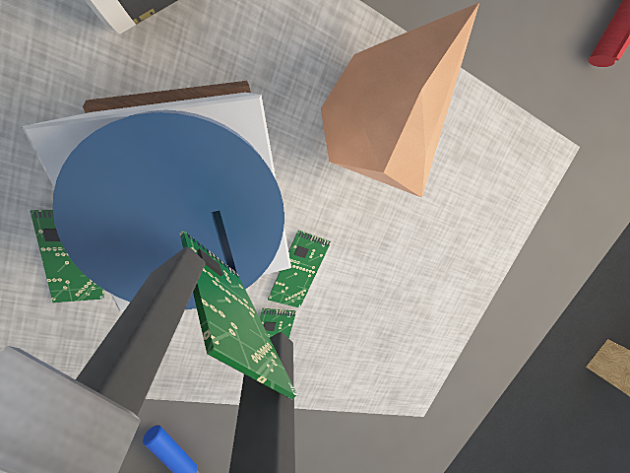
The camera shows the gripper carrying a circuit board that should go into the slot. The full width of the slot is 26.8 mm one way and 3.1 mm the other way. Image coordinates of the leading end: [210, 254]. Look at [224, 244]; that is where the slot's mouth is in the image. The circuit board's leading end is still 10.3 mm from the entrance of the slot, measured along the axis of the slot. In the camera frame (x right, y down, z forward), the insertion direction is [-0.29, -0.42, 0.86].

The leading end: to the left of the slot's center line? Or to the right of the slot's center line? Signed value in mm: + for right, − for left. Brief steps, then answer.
Leading end at [210, 254], slot at [224, 244]
Gap along the axis ≈ 10.3 mm
Pushed straight in, it lands at [210, 241]
Its miss has a component of 13.6 px left
Scale that way ≈ 2.82 px/mm
Offset = 13.6 / 2.82 = 4.8 mm
Answer: -4.8

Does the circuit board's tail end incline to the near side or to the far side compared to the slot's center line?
Near side

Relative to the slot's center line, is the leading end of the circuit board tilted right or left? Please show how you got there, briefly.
Leading end at [210, 254]
50 mm back along its center line: [251, 359]
If it were straight, that would be at [209, 373]
The difference has a component of 42.8 px right
At about 5.18 px/mm, that's 42.8 / 5.18 = 8.3 mm
Its tail end leans asin(8.3 / 50) = 10° that way, so its leading end points left
Answer: Left

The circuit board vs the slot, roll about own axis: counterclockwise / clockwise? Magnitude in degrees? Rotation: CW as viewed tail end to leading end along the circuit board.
Counterclockwise, 29°

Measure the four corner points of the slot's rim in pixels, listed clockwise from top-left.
[210, 212], [219, 210], [236, 272], [229, 274]

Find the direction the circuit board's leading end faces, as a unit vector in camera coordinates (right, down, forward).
[-0.44, -0.38, 0.81]
